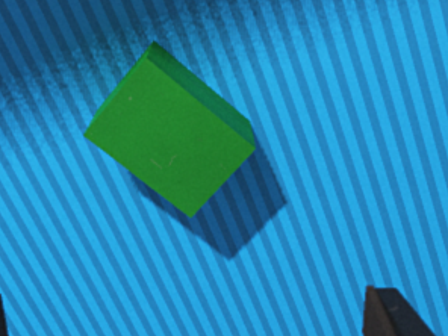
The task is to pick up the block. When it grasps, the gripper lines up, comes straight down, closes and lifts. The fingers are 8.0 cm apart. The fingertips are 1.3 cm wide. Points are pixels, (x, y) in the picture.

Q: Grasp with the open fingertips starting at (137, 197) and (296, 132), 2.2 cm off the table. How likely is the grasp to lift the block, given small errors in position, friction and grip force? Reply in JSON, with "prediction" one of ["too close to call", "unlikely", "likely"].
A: {"prediction": "too close to call"}
